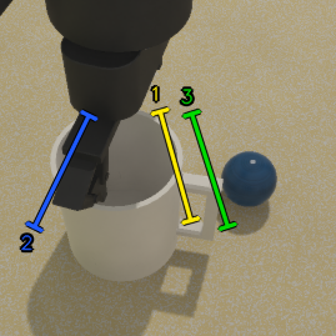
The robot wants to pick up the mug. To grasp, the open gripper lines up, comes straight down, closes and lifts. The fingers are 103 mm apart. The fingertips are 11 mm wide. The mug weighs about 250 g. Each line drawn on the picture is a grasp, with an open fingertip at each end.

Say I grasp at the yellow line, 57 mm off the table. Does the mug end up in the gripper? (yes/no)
yes
